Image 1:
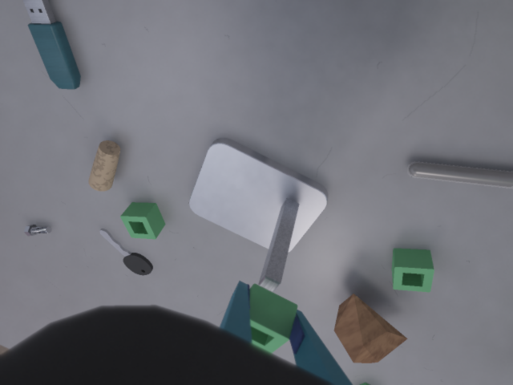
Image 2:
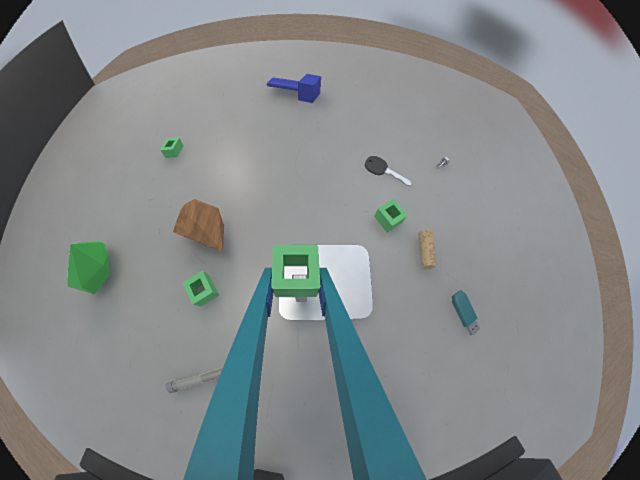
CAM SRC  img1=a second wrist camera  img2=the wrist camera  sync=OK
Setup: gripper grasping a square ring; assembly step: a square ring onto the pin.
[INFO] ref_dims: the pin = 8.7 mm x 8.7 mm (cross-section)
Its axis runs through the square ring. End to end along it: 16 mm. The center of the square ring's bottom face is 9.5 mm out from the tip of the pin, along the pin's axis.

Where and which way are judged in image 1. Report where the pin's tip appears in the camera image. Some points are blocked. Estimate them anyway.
x=269, y=284
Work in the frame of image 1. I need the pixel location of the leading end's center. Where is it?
x=267, y=303
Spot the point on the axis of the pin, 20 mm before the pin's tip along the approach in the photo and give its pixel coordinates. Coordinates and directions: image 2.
x=298, y=272
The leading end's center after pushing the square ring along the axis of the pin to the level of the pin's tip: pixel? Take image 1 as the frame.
x=272, y=286
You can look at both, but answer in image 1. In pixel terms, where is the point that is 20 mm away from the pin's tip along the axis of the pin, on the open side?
x=259, y=321
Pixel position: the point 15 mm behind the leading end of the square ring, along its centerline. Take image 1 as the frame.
x=257, y=332
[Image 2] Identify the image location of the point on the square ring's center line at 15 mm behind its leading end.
x=295, y=267
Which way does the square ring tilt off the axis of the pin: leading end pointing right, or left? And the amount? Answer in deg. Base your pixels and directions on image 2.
Left, 2°
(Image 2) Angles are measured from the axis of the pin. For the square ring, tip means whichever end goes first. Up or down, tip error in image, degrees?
Down 6°
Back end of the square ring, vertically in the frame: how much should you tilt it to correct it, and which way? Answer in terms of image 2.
6°, down
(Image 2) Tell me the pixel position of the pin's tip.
x=299, y=281
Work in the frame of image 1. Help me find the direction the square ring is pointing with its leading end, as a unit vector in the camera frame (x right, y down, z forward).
[0.31, -0.65, 0.69]
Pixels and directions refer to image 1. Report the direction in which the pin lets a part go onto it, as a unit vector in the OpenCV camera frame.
[0.24, -0.61, 0.75]
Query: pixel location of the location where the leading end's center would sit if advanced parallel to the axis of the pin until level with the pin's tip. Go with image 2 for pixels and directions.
x=296, y=281
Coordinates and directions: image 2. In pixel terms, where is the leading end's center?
x=295, y=277
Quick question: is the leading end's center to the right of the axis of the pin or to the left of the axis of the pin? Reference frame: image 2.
Left
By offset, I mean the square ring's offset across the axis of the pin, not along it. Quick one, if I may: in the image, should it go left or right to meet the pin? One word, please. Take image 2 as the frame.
right
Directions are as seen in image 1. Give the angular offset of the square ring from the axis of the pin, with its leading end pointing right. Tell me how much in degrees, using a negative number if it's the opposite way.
4
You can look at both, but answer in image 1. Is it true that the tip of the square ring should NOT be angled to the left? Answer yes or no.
no
